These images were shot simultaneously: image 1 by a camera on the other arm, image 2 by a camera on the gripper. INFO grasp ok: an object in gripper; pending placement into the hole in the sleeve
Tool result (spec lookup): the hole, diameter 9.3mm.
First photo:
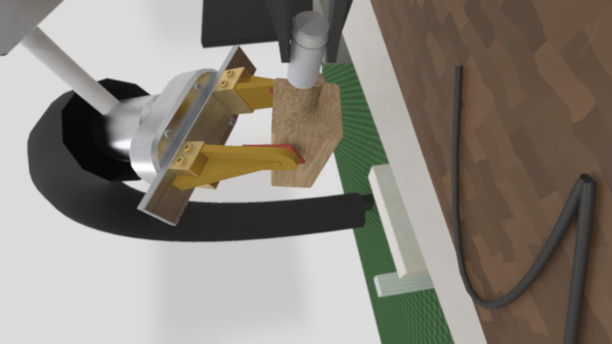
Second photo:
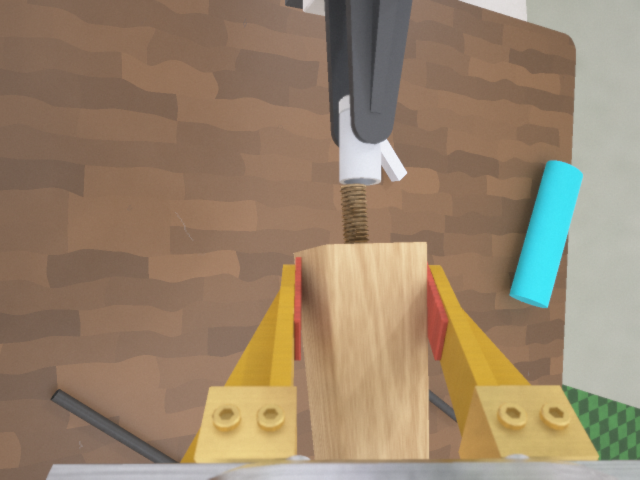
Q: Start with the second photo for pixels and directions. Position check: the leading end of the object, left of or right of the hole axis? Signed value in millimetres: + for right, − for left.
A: -2

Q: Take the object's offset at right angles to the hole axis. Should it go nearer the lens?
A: Yes

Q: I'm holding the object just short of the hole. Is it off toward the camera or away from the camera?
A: It's off away from the camera.

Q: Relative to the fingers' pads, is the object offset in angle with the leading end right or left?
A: Left

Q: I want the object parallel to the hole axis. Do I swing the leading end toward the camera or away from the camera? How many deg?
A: Away, 1°

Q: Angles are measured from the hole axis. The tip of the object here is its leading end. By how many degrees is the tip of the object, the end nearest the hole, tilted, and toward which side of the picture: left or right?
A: 3° to the left

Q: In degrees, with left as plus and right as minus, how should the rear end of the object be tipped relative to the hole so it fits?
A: +3°
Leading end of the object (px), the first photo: (314, 77)
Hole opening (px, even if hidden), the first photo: (302, 76)
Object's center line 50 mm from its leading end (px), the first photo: (297, 144)
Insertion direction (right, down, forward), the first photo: [0.14, -0.38, -0.91]
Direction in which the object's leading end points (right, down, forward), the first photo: [0.15, -0.43, -0.89]
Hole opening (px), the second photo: (360, 181)
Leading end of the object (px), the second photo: (352, 186)
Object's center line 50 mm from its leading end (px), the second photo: (363, 358)
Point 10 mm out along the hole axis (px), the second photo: (360, 216)
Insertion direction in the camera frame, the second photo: [0.00, -1.00, 0.08]
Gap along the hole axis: 0 mm
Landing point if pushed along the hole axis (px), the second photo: (352, 184)
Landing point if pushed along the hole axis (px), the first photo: (315, 77)
